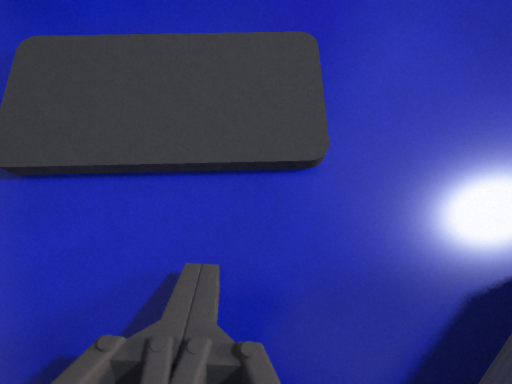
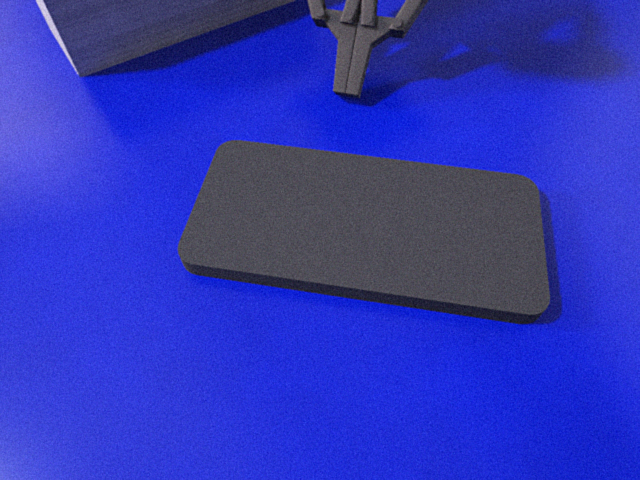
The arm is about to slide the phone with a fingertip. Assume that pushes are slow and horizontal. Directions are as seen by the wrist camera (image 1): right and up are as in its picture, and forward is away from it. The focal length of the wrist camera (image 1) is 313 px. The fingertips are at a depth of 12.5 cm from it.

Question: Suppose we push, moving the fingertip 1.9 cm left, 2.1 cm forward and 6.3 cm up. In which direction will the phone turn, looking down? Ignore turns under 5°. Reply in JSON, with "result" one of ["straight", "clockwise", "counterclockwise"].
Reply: {"result": "straight"}

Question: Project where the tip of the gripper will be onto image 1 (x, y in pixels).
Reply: (169, 127)
